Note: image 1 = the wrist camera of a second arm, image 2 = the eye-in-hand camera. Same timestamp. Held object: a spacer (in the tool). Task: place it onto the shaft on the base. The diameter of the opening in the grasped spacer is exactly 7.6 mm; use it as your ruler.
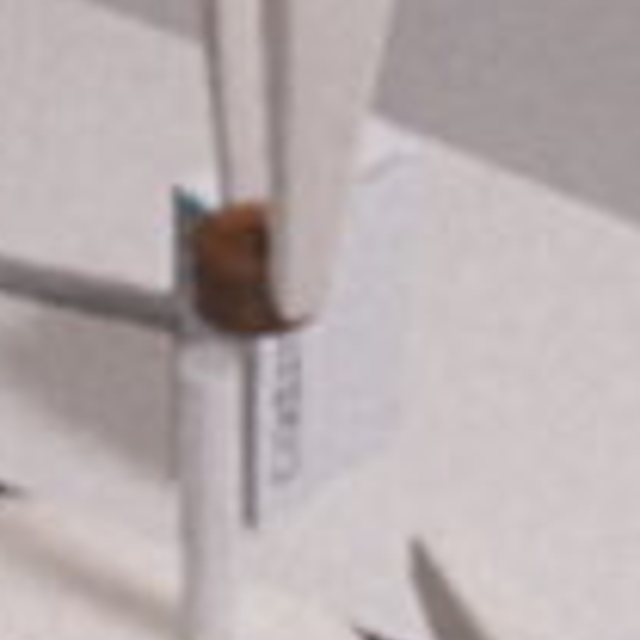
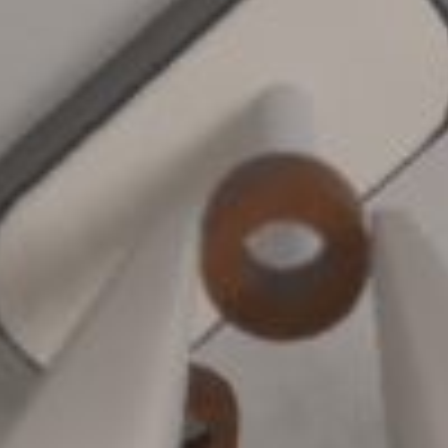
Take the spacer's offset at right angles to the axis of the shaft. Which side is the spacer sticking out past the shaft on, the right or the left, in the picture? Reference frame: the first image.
right
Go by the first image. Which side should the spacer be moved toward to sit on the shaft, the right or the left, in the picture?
left
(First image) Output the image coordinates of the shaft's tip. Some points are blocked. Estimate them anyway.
(208, 362)
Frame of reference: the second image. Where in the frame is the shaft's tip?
(286, 257)
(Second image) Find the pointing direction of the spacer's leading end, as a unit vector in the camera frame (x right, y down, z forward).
[-0.02, -0.21, 0.98]
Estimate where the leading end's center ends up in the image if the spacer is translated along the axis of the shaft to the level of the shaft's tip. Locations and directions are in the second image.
(283, 200)
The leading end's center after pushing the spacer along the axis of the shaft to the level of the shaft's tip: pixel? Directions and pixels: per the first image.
(255, 351)
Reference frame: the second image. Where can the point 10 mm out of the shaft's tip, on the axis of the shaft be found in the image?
(287, 299)
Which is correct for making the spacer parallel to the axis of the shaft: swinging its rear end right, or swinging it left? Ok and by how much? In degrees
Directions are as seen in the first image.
0°
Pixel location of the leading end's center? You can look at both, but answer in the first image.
(256, 300)
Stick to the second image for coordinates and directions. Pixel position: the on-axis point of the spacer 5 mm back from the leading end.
(284, 249)
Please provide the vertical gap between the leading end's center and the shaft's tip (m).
0.0072
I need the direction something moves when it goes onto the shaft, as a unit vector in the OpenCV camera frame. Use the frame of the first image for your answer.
[0.03, 0.82, 0.58]
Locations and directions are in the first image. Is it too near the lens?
No
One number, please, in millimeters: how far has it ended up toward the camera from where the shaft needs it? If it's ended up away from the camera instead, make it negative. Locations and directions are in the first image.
-2.0 mm
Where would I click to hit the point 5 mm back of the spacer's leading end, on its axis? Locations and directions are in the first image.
(256, 263)
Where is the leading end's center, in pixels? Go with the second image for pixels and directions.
(284, 228)
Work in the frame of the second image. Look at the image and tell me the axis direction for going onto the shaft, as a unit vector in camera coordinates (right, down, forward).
[-0.02, -0.21, 0.98]
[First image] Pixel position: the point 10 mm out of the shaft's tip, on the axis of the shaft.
(208, 291)
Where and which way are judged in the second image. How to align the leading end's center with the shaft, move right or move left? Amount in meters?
0.0002 m right
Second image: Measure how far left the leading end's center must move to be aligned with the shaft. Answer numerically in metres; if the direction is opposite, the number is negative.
-0.0002
